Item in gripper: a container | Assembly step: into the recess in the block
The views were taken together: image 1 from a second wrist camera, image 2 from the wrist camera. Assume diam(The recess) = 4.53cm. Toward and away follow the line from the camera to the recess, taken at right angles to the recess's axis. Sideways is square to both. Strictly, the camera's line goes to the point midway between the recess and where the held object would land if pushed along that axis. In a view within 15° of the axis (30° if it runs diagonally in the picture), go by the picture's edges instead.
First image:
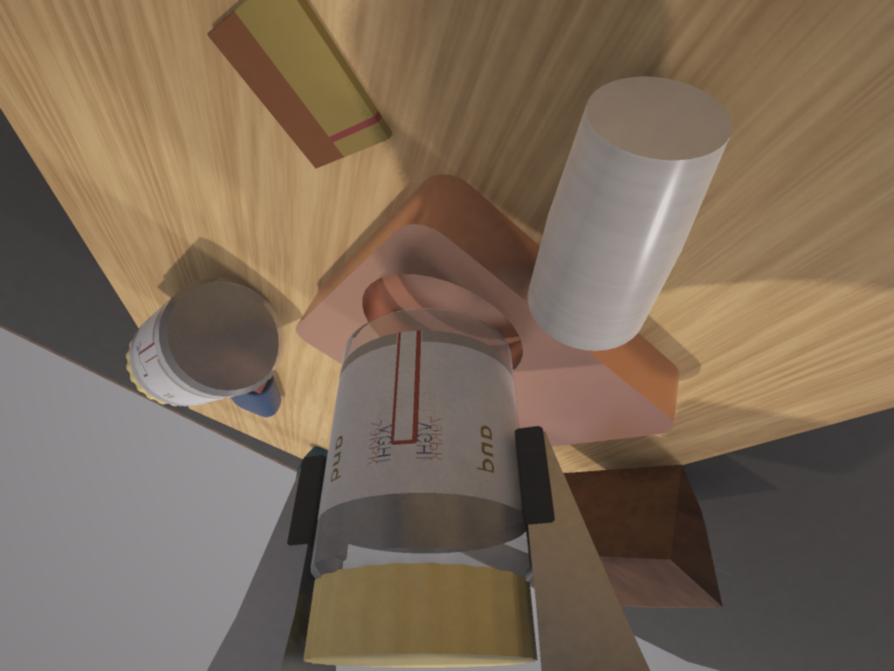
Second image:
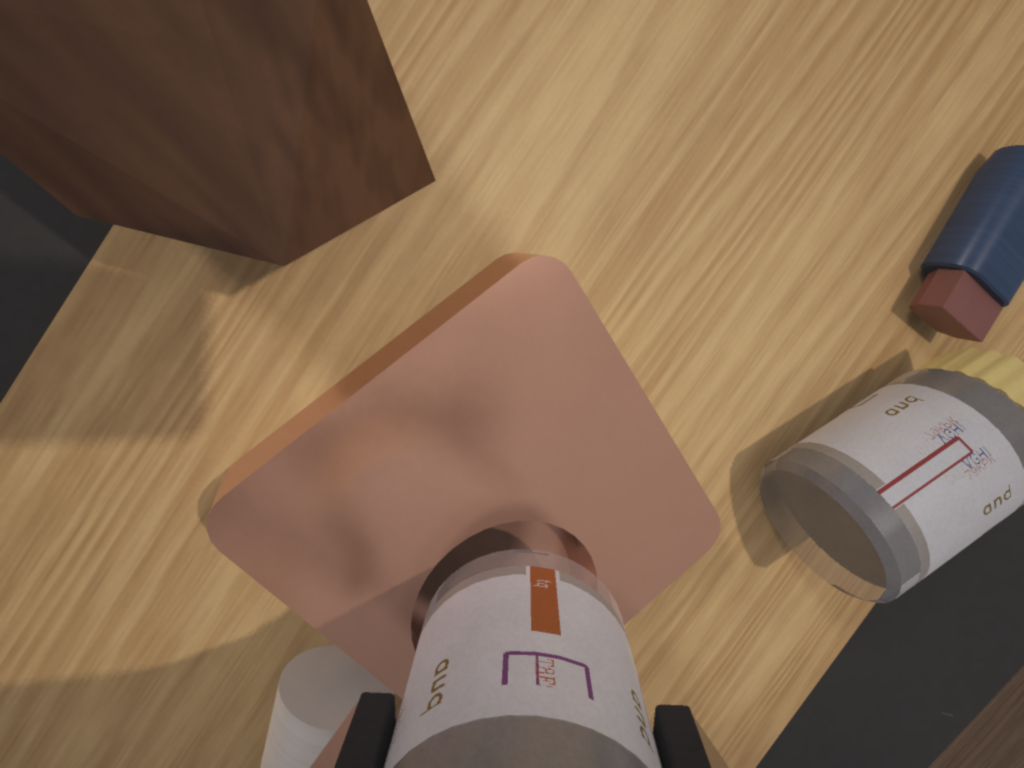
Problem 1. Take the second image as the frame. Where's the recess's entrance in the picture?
(509, 609)
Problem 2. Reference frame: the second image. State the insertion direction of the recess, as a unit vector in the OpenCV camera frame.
[-0.32, -0.27, 0.91]
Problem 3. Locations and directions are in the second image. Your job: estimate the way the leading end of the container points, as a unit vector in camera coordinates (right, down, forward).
[0.03, -0.25, 0.97]
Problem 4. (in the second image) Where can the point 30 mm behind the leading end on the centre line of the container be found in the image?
(522, 756)
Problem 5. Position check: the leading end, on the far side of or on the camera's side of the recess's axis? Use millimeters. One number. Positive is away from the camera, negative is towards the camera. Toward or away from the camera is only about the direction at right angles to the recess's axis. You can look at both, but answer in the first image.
0.3
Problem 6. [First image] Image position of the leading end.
(427, 356)
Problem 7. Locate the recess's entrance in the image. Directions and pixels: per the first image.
(440, 333)
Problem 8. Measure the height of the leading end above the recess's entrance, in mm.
7.9 mm
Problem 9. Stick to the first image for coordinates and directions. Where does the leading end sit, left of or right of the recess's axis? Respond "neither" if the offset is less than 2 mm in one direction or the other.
neither
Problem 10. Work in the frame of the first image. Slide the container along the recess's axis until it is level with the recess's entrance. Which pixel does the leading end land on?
(438, 332)
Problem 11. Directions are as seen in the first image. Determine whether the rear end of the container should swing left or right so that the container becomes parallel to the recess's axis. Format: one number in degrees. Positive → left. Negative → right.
18
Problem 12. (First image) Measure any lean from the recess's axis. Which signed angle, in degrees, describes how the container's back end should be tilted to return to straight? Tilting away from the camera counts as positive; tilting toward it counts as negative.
+10°
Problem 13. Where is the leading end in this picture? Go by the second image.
(523, 632)
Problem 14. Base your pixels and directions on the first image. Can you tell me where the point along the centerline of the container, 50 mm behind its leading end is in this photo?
(423, 565)
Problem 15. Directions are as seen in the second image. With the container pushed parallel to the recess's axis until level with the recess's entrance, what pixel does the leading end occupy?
(511, 609)
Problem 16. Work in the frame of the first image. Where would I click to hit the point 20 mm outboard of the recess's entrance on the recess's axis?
(412, 397)
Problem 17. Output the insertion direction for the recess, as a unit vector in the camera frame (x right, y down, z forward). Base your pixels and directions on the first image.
[0.34, -0.80, 0.50]
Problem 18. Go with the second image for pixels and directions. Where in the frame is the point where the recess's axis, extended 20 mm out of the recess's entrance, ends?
(542, 674)
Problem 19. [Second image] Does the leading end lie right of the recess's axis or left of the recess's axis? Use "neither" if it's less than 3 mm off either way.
neither
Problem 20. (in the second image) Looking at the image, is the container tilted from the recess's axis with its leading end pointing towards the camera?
no
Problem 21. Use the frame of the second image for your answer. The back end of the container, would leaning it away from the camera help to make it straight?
Yes
